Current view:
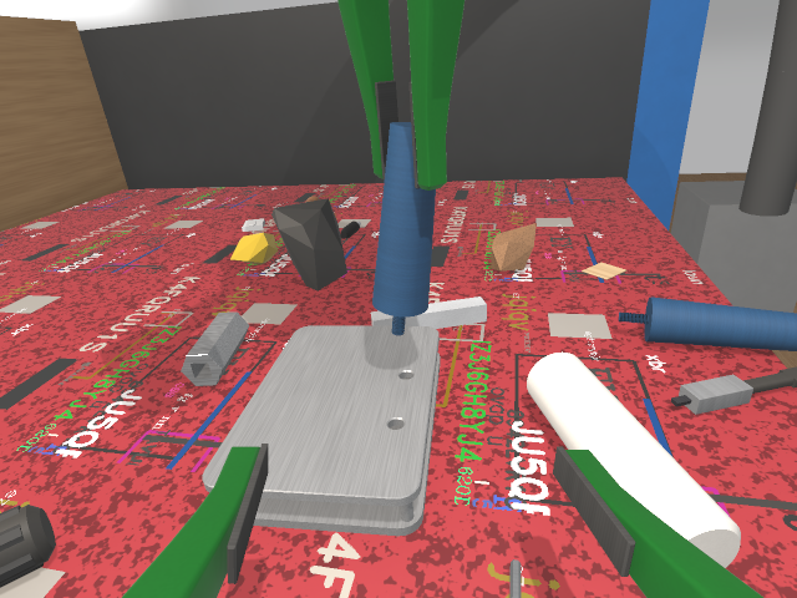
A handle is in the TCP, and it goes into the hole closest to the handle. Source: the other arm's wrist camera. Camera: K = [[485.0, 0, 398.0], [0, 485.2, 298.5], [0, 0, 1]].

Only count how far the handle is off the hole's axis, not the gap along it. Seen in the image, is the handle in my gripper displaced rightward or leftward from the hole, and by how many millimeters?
Leftward, 2 mm
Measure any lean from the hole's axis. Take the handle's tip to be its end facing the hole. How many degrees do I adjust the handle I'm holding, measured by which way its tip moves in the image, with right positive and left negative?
8°
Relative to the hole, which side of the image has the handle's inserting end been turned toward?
Left
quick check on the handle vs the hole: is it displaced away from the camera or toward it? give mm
away from the camera, 3 mm
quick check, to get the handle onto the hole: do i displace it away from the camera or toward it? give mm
toward the camera, 3 mm
